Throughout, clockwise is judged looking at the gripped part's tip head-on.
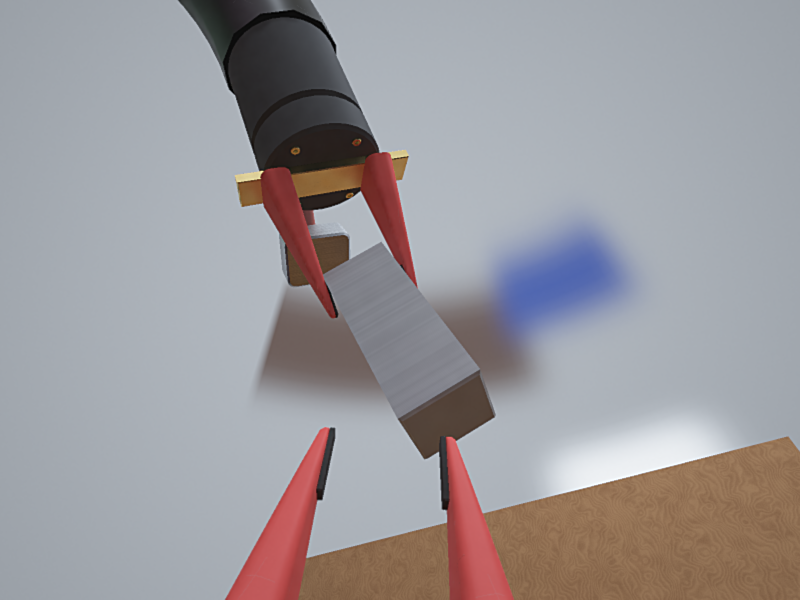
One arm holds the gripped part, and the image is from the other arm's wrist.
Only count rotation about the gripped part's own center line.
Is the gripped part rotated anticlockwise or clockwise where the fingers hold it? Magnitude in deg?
20 degrees anticlockwise
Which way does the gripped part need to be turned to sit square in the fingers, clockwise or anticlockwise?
Clockwise
